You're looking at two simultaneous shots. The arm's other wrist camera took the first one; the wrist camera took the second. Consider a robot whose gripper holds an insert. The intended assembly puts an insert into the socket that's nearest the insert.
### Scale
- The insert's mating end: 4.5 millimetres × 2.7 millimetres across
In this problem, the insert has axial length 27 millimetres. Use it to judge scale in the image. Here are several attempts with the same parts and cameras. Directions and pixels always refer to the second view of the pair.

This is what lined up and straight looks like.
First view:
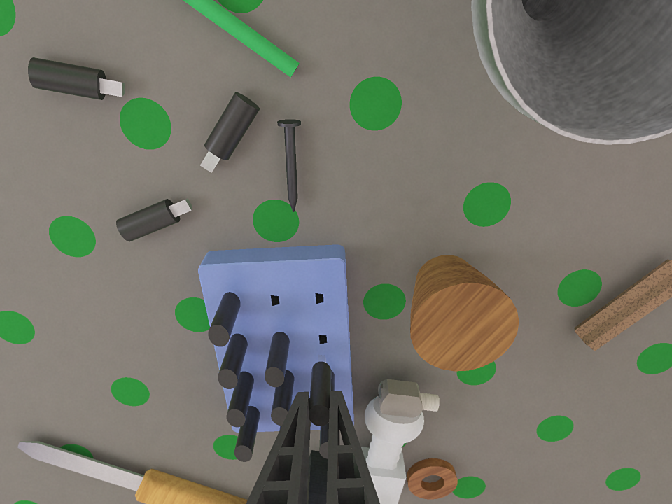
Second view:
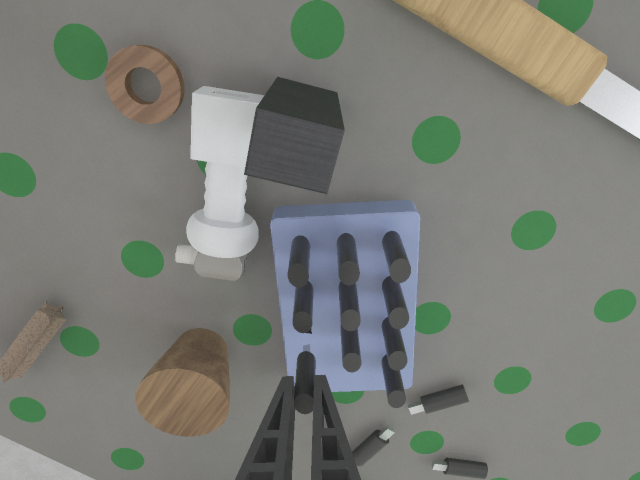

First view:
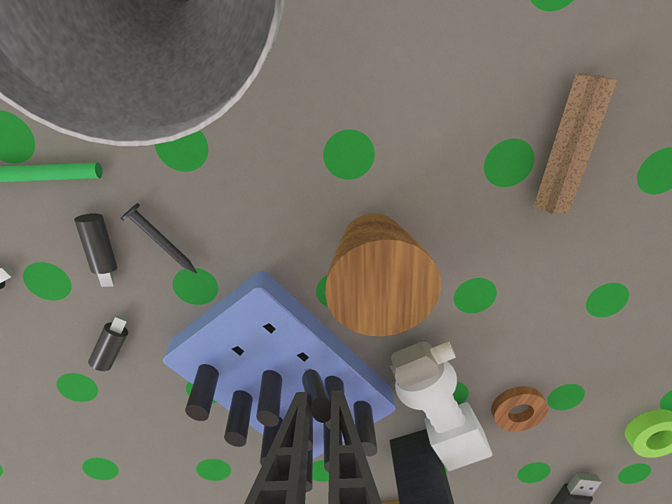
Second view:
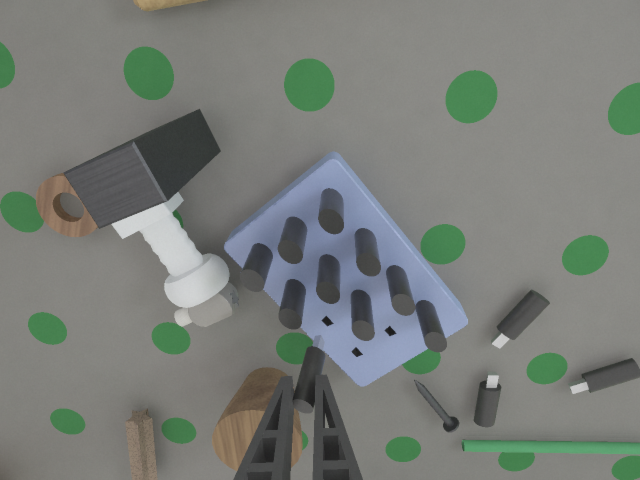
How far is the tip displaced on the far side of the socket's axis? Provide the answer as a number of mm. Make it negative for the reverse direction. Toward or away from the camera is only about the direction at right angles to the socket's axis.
1.0

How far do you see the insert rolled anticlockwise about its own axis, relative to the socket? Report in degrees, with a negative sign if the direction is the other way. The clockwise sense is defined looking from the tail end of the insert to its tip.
-23
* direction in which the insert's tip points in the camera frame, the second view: [0.21, -0.67, 0.71]
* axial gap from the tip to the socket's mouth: 9.8 mm

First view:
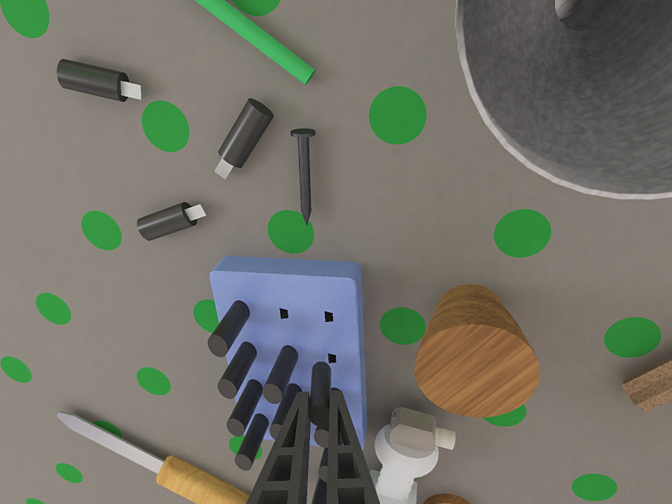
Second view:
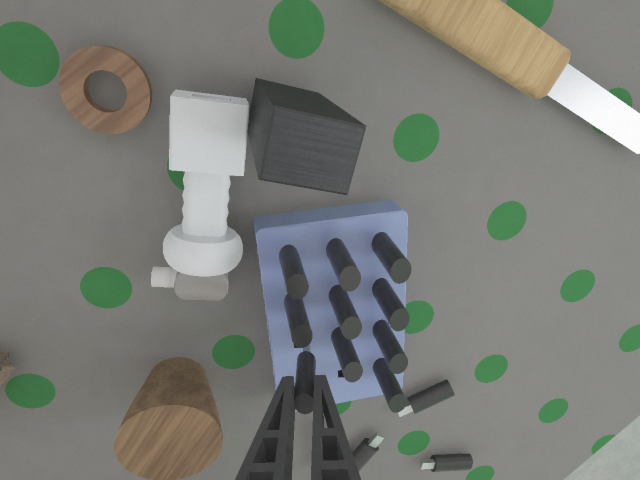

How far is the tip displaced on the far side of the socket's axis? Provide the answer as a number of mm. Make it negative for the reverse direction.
1.7

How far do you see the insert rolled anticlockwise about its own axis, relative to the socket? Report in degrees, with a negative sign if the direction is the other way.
0
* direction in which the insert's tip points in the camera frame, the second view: [0.00, -0.45, 0.89]
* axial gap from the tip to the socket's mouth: 2.3 mm

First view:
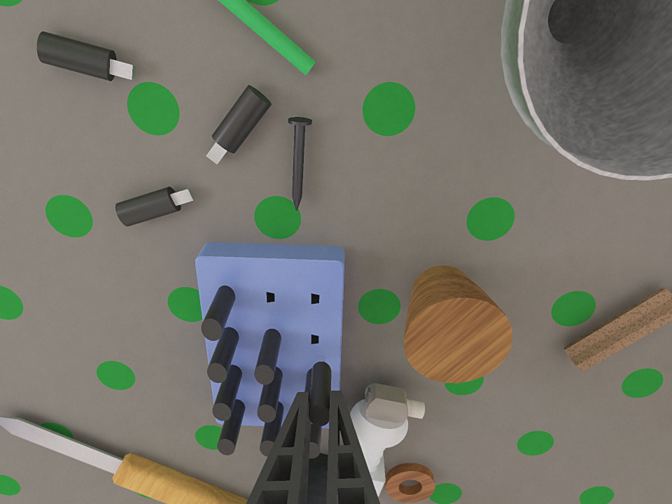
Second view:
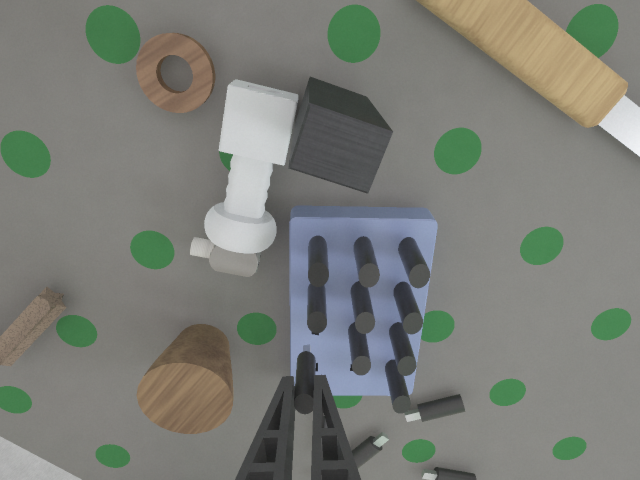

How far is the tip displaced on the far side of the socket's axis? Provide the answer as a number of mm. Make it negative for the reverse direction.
0.0

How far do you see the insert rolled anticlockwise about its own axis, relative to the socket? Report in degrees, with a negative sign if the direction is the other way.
4
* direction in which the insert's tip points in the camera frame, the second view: [0.00, -0.45, 0.89]
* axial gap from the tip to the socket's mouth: 11.3 mm
